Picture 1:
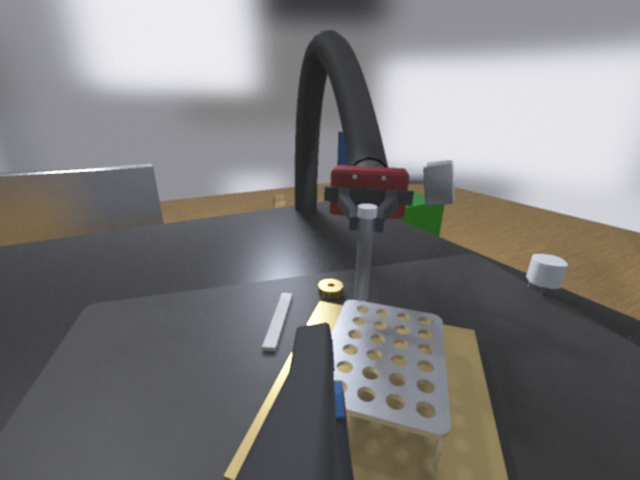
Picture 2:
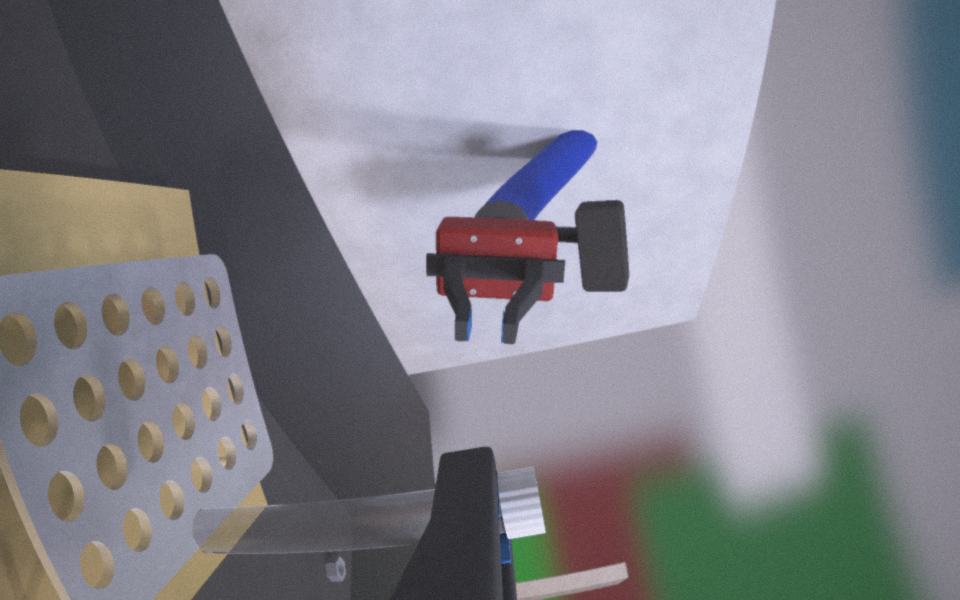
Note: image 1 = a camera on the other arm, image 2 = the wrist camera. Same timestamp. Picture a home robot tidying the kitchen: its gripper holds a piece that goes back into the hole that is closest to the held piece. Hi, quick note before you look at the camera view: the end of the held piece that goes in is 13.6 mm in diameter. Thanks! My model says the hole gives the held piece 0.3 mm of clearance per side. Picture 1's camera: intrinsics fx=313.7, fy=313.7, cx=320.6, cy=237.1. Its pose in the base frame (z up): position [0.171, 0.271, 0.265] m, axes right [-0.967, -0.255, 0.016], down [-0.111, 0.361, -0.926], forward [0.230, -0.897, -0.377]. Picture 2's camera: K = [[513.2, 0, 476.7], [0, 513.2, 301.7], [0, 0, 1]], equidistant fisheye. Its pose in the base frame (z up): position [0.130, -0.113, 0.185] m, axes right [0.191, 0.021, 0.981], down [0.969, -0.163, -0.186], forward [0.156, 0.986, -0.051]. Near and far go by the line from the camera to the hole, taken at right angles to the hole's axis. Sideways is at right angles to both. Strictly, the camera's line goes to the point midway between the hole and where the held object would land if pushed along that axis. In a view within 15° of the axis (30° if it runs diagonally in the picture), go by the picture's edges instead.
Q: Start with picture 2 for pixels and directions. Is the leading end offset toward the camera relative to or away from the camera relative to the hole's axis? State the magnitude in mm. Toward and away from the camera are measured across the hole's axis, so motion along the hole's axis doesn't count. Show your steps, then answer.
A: Picture 2: leading end at (204, 531), hole at (137, 530)
Picture 1: leading end at (360, 298), hole at (359, 320)
Let g be the gap along the axis, d the offset away from picture 2's camera, and s the offset downward in picture 2
s ≈ -0.1 mm
In picture 2 it looks 20.3 mm out along the axis: 0.72 g + 0.69 d = 20.3
In picture 1 it looks 22.4 mm out along the axis: 0.8 g - 0.47 d + 0.36 s = 22.4
Solving: g = 28.1 mm, d = 0.1 mm
So: Away, 0.1 mm
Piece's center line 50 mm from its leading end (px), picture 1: (364, 253)
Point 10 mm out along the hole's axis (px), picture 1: (359, 313)
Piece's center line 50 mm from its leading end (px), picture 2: (359, 523)
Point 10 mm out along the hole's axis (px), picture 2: (159, 530)
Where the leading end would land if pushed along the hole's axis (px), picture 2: (137, 530)
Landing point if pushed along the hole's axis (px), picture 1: (359, 321)
